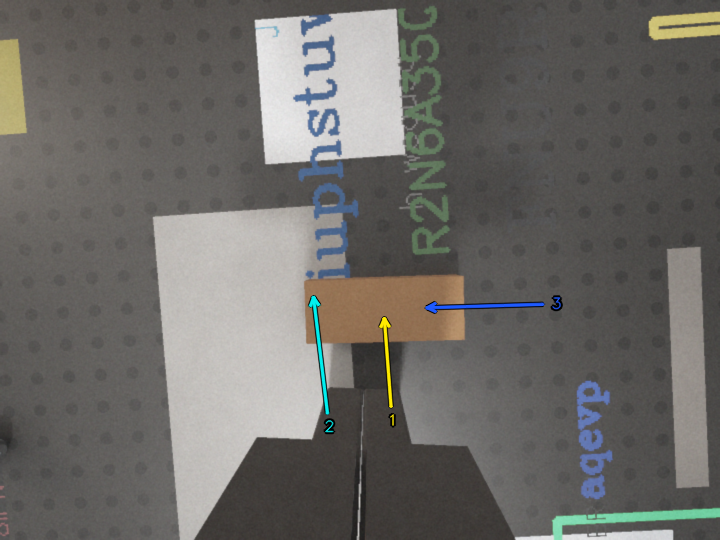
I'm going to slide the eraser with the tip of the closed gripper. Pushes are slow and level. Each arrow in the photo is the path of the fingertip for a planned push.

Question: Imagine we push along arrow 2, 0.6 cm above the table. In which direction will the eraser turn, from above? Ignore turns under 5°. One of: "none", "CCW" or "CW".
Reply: CW
